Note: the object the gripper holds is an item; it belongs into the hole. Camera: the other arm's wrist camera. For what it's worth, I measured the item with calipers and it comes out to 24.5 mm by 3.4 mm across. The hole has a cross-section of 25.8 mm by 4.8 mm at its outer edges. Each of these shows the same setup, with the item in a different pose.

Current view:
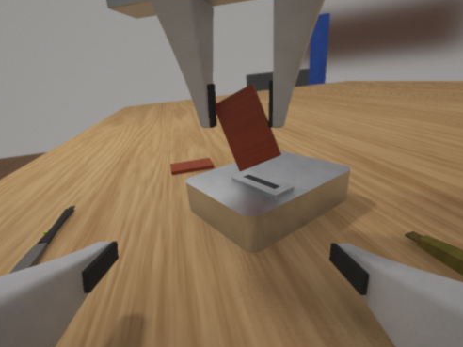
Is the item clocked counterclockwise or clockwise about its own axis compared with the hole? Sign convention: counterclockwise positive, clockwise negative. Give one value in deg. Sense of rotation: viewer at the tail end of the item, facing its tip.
37
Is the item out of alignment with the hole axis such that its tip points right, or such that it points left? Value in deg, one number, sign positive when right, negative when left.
20
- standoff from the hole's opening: 10.6 mm

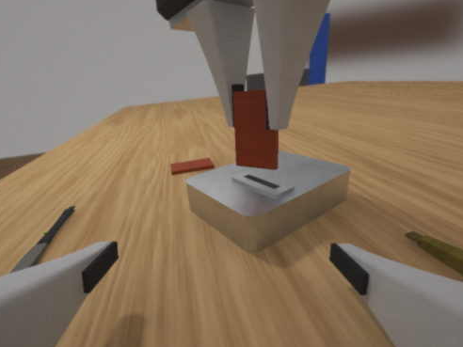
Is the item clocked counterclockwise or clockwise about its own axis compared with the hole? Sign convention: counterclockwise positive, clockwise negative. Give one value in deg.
19
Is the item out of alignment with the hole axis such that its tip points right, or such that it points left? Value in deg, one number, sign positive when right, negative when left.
-1
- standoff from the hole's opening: 8.2 mm

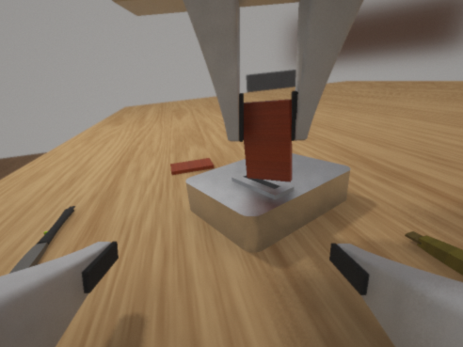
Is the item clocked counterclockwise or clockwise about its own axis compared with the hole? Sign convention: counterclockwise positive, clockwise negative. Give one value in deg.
24
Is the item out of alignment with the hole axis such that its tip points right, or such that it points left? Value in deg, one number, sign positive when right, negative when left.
2
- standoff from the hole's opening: 3.2 mm

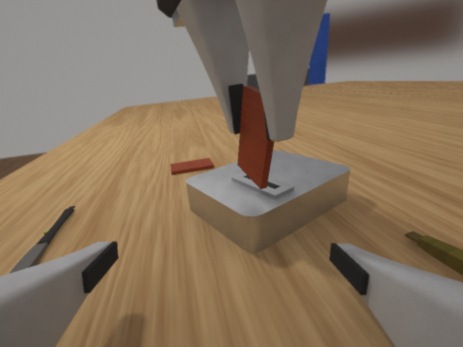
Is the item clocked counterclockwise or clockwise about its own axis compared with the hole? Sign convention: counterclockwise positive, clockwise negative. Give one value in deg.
-13
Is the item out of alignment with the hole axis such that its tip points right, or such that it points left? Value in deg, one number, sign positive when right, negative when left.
-8
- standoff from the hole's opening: 9.6 mm

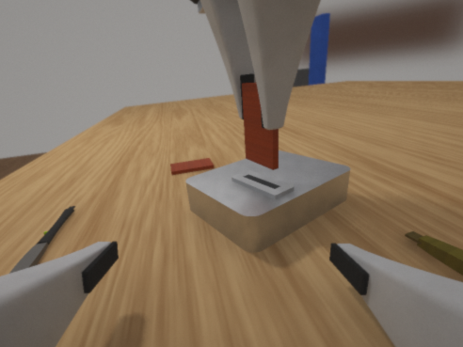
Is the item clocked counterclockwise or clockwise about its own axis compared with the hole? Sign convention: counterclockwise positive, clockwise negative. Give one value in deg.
-7
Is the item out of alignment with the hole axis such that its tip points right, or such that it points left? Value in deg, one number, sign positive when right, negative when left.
0
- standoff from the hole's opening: 11.6 mm

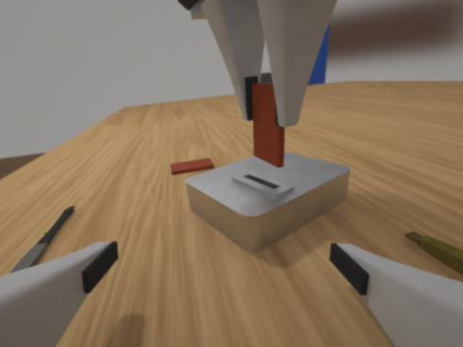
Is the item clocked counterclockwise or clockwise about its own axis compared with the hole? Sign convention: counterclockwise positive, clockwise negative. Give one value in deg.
-12
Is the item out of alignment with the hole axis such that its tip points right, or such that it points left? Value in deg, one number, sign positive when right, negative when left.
-1
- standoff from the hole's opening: 10.6 mm

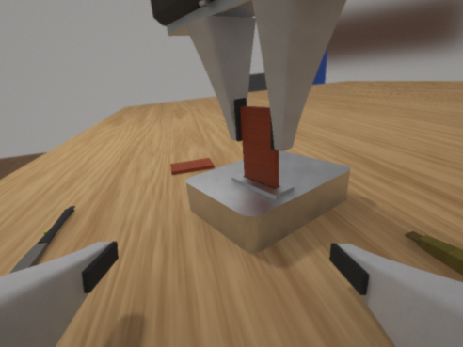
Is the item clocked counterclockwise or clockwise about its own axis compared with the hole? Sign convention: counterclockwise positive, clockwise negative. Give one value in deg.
0
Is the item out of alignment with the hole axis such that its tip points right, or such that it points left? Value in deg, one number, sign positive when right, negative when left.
0
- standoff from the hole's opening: 0.2 mm

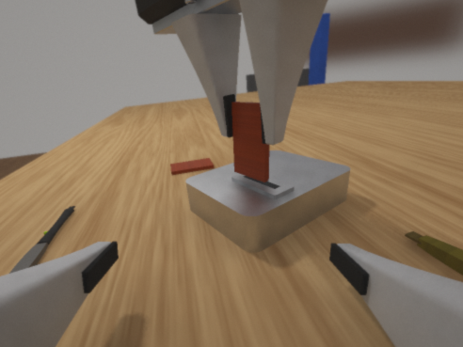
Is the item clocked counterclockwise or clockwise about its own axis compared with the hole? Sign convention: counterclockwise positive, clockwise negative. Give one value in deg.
3
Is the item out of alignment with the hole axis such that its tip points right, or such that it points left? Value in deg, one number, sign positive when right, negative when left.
-2
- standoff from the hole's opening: 2.5 mm
